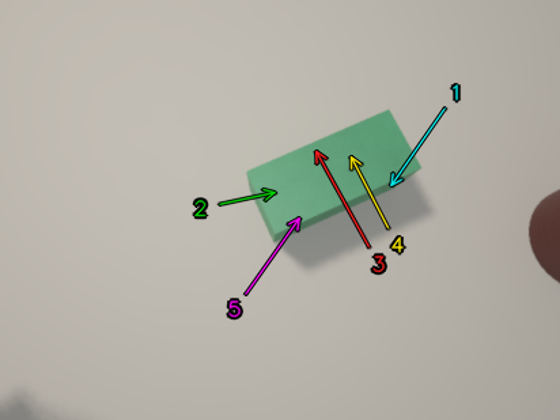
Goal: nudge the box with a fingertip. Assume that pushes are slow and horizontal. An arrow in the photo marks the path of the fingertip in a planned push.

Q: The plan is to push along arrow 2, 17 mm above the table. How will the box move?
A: It slides along with almost no turn.
